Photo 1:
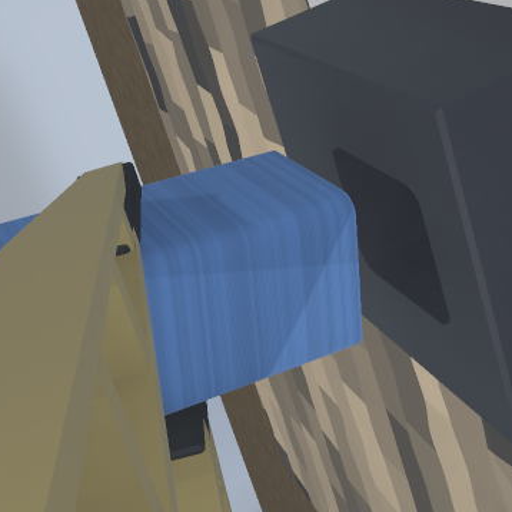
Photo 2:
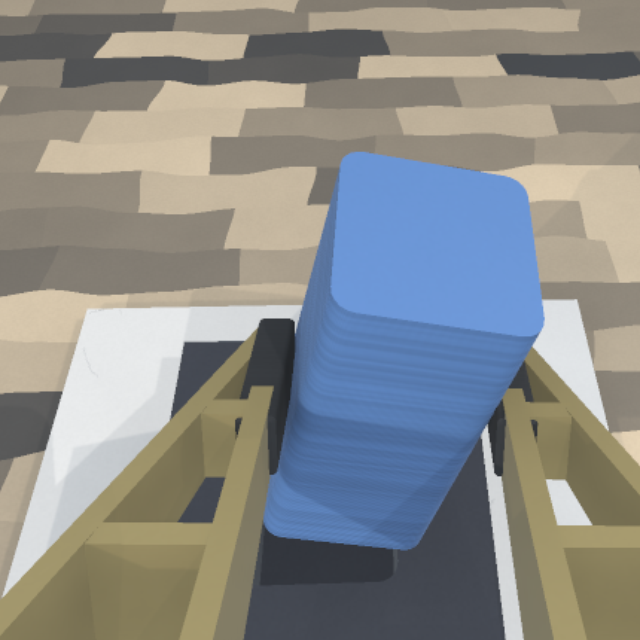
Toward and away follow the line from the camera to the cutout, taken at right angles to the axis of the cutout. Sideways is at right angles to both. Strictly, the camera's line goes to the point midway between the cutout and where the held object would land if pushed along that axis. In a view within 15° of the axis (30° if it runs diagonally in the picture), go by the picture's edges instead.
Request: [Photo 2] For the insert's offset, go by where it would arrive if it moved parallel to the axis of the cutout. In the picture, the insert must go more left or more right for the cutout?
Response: More left
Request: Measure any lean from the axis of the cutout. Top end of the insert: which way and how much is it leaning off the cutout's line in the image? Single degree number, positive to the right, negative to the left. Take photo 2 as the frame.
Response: 12°
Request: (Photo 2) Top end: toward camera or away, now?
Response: toward
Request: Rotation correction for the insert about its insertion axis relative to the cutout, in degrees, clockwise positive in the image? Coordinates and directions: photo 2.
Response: -2
